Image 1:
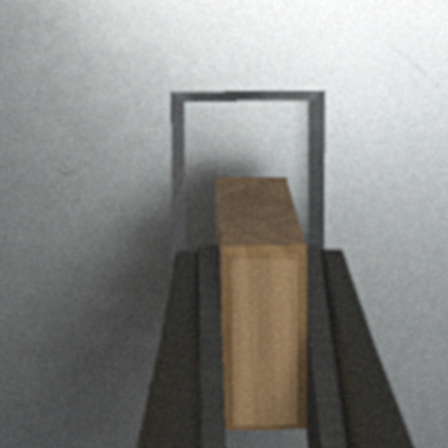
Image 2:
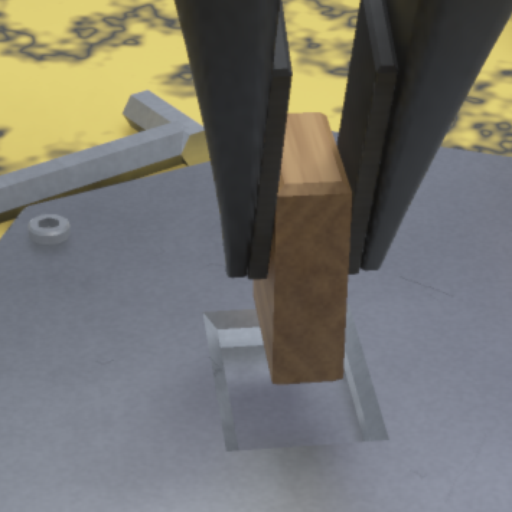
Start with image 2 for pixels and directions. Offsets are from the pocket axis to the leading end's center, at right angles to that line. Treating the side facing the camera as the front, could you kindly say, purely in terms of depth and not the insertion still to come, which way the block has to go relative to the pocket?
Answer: Toward the back
